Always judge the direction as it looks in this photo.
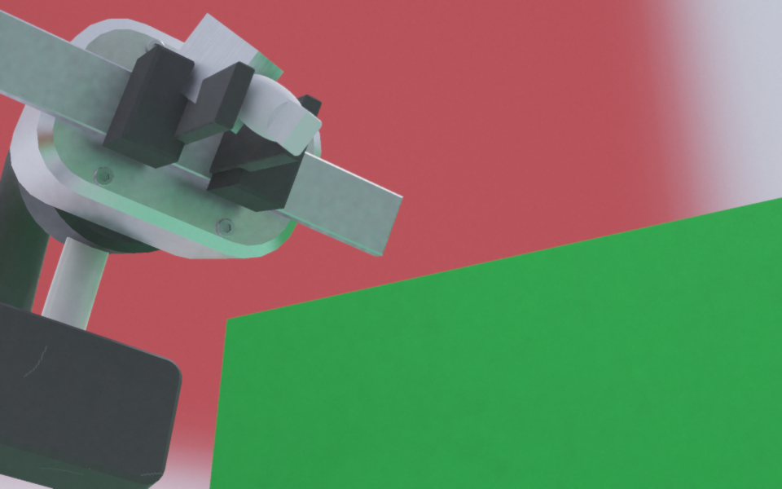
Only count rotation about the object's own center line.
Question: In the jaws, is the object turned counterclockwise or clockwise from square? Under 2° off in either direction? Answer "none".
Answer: Clockwise
